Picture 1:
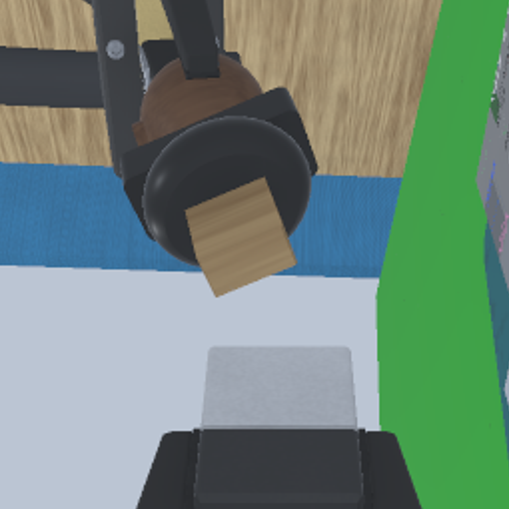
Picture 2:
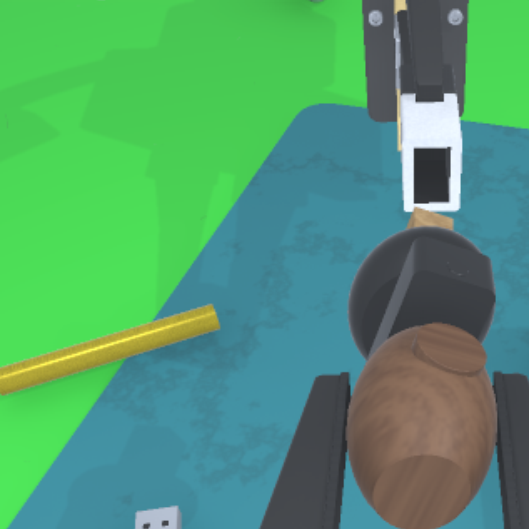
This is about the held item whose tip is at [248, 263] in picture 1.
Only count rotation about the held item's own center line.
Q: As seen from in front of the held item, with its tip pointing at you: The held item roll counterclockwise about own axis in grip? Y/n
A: yes
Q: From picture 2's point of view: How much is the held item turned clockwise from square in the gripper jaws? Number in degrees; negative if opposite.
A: 20
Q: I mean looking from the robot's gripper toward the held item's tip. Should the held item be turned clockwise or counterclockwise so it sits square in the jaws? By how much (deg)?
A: counterclockwise, 20 deg
